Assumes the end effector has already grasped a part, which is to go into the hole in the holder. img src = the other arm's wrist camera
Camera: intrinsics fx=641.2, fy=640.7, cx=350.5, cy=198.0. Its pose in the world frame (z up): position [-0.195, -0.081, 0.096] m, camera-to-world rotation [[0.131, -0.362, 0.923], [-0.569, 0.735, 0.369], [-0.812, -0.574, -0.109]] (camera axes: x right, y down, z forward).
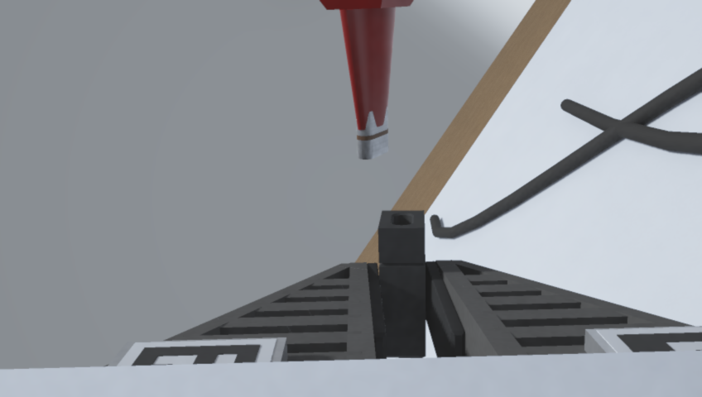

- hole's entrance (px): (402, 218)
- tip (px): (373, 154)
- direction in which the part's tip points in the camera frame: [0.04, 0.95, 0.30]
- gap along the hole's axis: 11.6 mm
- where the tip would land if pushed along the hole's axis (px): (374, 219)
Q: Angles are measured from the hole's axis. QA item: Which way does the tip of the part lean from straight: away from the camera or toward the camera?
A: The tip leans 5° away from the camera.
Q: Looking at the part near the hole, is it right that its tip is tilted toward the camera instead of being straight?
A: No
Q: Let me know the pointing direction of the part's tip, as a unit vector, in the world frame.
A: [-0.07, 0.79, -0.61]
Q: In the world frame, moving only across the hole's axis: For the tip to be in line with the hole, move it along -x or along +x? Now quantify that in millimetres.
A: 0.2 mm +x
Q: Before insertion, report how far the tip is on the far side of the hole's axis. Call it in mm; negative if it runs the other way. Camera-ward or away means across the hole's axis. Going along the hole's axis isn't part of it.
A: 0.2
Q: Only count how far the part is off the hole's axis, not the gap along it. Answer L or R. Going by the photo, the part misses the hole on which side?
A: L
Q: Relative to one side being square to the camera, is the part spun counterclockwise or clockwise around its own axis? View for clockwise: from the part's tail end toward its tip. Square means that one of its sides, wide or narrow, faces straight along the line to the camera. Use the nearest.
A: clockwise
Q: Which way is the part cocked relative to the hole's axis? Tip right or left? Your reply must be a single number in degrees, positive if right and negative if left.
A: 0
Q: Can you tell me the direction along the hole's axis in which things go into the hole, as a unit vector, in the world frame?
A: [-0.15, 0.78, -0.61]
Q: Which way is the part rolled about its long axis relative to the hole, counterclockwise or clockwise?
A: clockwise
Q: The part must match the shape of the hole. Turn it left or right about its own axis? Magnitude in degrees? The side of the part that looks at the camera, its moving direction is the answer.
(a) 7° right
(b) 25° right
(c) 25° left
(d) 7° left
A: b
